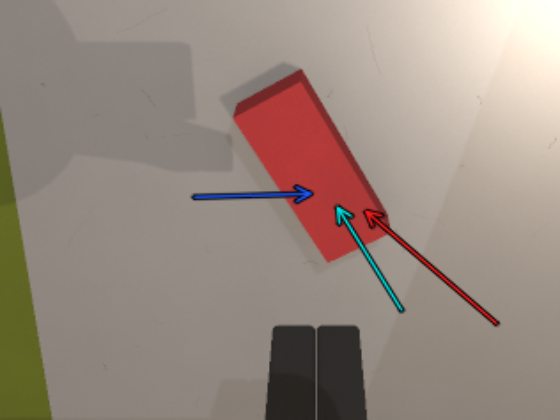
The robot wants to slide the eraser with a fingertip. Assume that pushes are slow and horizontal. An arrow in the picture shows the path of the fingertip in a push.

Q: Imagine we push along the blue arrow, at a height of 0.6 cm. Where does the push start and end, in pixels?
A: From (194, 197) to (310, 193)

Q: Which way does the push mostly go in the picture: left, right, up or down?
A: right

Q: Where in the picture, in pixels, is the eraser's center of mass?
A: (314, 169)

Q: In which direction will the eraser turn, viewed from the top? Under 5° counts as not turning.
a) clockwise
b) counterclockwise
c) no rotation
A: b
